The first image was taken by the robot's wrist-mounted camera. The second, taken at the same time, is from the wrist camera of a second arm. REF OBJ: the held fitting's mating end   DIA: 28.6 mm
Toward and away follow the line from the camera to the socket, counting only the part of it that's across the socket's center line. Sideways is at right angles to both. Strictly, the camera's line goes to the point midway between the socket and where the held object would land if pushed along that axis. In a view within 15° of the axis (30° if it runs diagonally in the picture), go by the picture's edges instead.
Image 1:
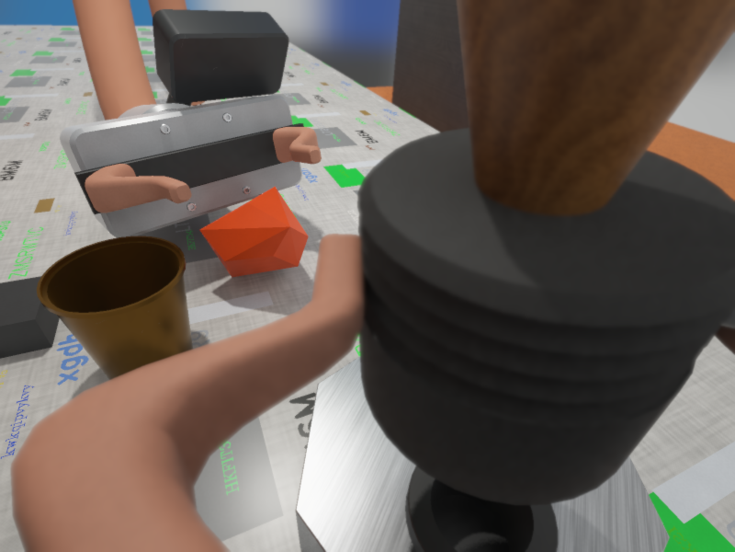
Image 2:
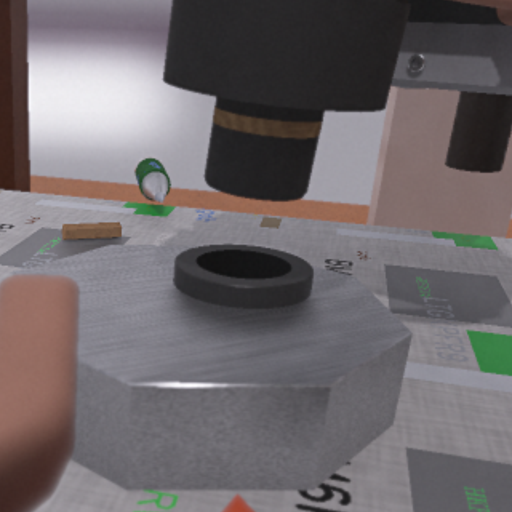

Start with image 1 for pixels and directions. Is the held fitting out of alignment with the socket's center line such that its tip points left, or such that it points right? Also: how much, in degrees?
3° right

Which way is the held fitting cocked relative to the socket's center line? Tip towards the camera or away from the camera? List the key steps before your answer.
If it were straight, the held fitting would be seen about 36° from end-on
It's seen about 33° from end-on
Its top leans 36 - 33 = 3° towards the camera, so its tip points away from the camera
Answer: Away

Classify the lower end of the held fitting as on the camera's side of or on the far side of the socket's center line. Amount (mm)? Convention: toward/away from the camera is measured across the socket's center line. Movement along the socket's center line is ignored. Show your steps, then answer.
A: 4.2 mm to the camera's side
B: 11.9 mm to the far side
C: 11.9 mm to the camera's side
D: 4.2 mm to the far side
Image 1: tip at x=473, y=428, socket at x=481, y=506
Image 2: tip at x=254, y=188, socket at x=243, y=263
Let g be the gap along the axis, d the offset away from image 1's camera, and s the offset to the right in image 1
s ≈ -9.6 mm
In image 1 it looks 14.9 mm out along the axis: 0.47 g + 0.88 d + 0.07 s = 14.9
In image 2 it looks 21.0 mm out along the axis: 0.95 g - 0.14 d + 0.26 s = 21.0
Solving: g = 25.3 mm, d = 4.2 mm
Answer: D
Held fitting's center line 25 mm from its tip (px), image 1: x=489, y=368
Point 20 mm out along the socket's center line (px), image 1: x=498, y=471
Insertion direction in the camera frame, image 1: [-0.05, 0.79, 0.61]
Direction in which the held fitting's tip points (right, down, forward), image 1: [0.02, 0.78, 0.63]
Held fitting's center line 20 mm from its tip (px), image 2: x=268, y=113
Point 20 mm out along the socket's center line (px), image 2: x=250, y=198
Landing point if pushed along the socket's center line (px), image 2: x=245, y=274
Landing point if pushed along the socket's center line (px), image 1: x=455, y=475
